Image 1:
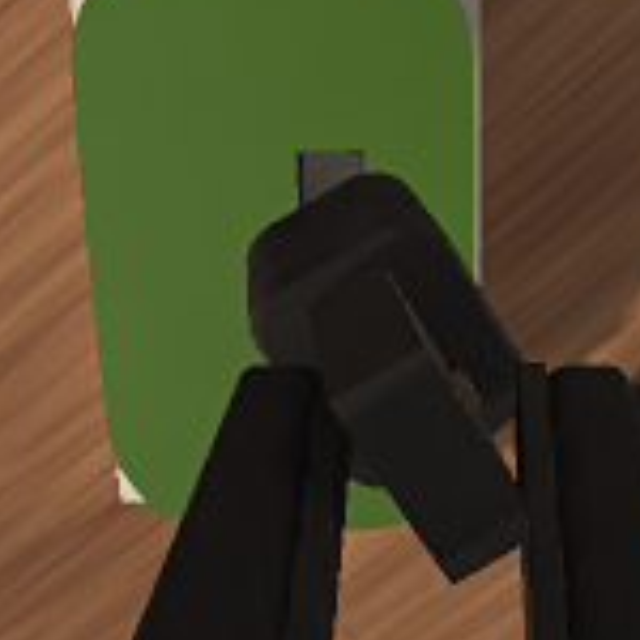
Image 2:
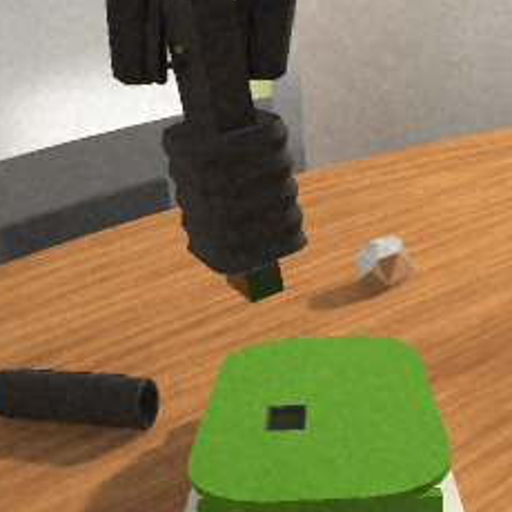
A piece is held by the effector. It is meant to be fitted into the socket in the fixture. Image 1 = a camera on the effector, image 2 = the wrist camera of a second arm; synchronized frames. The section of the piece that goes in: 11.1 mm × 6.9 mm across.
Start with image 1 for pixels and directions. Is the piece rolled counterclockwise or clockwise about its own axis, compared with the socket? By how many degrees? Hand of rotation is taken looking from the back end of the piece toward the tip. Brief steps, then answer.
Across its tip, its midline runs from [331, 289] to [385, 258]
Matched to the socket, that would run from [327, 275] to [389, 272]
So it's rolled about 29° counterclockwise
Answer: Counterclockwise, 29 degrees
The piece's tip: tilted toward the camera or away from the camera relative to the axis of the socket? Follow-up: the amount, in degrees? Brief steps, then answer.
Tip at [358, 273]
50 mm back along its center line: [421, 429]
If it were straight, that would be at [358, 564]
The difference has a component of 125.5 px toward the camera
At about 11.15 px/mm, that's 125.5 / 11.15 = 11.3 mm
Its back end leans asin(11.3 / 50) = 13° that way, so its tip points away from the camera
Answer: Away, 13 degrees
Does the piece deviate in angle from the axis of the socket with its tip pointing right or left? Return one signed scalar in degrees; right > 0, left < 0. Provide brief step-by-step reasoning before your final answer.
Tip at [358, 273]
50 mm back along its center line: [421, 429]
If it were straight, that would be at [358, 564]
The difference has a component of 58.3 px right
At about 14.1 px/mm, that's 58.3 / 14.1 = 4.1 mm
Its back end leans asin(4.1 / 50) = 5° that way, so its tip points left
Answer: -5
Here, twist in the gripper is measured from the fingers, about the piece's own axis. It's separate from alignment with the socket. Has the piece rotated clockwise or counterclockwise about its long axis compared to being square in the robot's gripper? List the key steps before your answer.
Across its tip, its midline runs from [331, 289] to [385, 258]
Square in the fingers, that would run from [327, 274] to [389, 273]
So it's rolled about 30° counterclockwise
Answer: Counterclockwise
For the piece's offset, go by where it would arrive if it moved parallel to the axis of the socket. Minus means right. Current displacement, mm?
-3.3 mm
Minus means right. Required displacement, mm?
3.3 mm
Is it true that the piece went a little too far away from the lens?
No
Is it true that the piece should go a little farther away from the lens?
Yes
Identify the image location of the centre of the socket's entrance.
[331, 197]
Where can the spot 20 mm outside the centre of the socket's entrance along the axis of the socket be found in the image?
[327, 265]
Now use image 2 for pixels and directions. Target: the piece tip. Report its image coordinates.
[255, 287]
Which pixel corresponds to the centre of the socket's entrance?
[285, 417]
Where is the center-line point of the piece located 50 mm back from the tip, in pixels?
[200, 29]
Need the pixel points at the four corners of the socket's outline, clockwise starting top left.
[270, 407], [303, 405], [302, 428], [266, 430]
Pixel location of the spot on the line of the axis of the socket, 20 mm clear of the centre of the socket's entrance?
[278, 325]
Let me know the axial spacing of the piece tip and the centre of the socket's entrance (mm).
28.9 mm
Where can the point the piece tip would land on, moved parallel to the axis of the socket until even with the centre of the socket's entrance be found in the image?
[267, 424]
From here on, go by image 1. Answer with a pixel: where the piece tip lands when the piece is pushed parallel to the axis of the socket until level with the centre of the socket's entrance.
[358, 173]
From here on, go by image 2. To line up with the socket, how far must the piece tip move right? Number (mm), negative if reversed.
3.8
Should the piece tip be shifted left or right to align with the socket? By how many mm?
Right, 3.8 mm
